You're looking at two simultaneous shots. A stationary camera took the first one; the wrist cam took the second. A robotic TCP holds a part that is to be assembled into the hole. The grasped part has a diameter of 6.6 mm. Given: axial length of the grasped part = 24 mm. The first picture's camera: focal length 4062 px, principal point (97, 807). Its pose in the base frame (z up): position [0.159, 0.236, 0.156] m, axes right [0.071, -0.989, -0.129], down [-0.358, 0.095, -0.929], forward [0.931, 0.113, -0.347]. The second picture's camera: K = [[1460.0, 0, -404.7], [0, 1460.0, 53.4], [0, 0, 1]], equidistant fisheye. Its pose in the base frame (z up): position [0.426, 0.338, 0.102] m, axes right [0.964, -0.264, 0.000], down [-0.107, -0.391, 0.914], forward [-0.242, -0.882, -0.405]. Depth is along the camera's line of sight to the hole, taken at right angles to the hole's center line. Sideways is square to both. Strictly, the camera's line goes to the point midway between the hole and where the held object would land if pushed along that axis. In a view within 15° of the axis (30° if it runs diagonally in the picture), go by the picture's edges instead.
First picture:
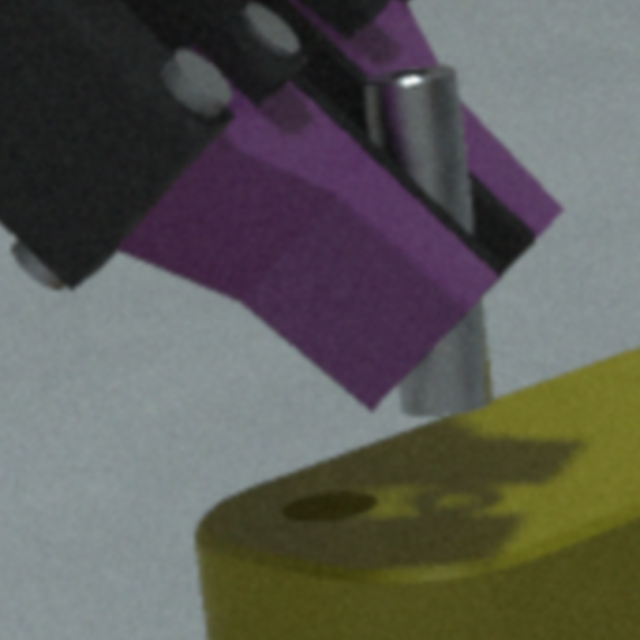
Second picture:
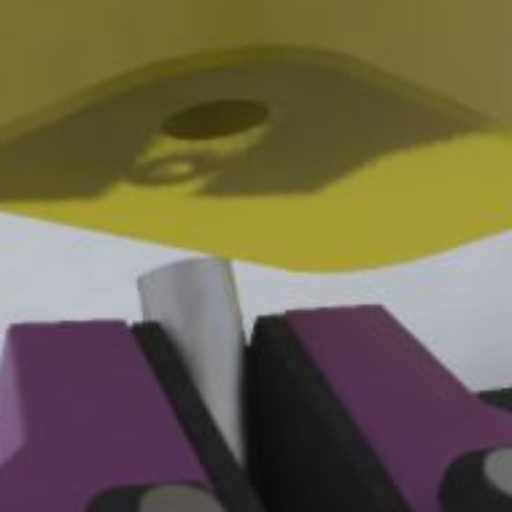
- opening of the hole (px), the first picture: (329, 506)
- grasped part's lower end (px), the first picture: (447, 405)
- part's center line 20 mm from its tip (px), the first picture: (415, 127)
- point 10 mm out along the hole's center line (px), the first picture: (314, 374)
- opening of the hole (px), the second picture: (215, 120)
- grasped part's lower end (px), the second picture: (184, 272)
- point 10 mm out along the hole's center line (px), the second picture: (238, 275)
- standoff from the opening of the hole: 7.2 mm
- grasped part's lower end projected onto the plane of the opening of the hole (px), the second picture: (170, 171)
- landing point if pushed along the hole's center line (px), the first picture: (457, 501)
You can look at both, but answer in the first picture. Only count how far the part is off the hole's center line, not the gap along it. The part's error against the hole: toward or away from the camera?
Toward
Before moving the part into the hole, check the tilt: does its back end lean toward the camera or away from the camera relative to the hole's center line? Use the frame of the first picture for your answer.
away
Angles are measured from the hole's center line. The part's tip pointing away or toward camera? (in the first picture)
toward
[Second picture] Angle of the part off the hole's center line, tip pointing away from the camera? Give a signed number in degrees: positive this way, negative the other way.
0
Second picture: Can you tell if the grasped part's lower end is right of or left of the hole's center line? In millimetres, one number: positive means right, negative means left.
-3.5
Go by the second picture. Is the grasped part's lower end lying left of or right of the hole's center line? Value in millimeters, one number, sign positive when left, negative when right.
3.5
